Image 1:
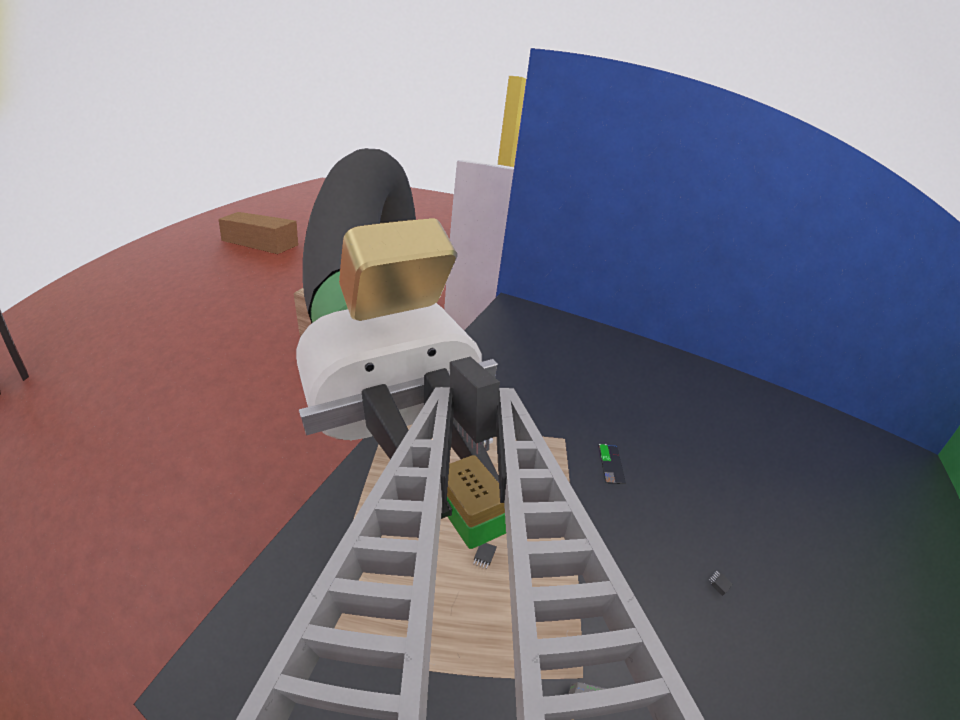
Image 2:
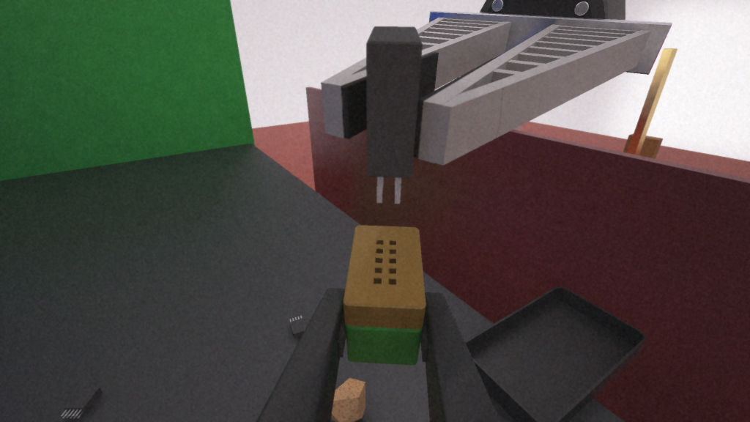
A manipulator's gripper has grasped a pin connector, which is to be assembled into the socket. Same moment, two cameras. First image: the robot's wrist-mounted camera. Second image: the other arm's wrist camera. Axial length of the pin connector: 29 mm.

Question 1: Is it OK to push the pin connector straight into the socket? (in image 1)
Yes. It's lined up and straight, so push it straight in.
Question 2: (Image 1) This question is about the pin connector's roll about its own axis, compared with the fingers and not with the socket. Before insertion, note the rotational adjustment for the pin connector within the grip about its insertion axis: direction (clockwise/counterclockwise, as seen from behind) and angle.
Clockwise, 30°
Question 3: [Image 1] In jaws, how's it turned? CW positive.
-30°
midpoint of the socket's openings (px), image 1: [472, 482]
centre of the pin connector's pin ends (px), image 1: [472, 440]
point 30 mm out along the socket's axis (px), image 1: [472, 422]
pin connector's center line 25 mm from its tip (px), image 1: [473, 380]
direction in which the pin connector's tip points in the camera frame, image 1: [-0.02, 0.88, 0.48]
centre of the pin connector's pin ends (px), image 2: [389, 183]
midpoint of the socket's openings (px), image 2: [385, 260]
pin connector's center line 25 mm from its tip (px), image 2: [393, 57]
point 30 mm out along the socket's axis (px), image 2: [389, 151]
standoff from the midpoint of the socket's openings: 22.3 mm
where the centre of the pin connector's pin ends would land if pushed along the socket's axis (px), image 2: [386, 259]
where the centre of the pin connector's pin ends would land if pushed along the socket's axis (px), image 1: [472, 482]
